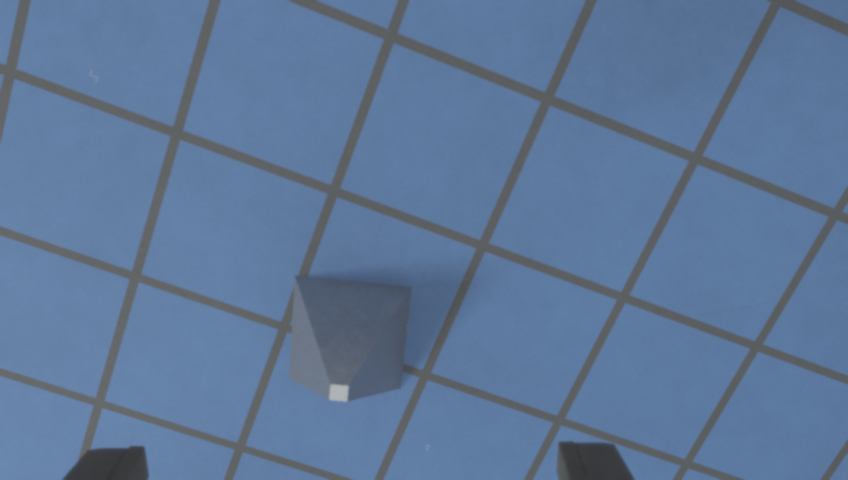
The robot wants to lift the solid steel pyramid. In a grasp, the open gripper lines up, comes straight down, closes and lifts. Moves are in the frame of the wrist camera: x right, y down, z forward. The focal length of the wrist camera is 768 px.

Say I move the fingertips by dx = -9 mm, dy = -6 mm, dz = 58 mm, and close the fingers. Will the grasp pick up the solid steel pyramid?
Yes
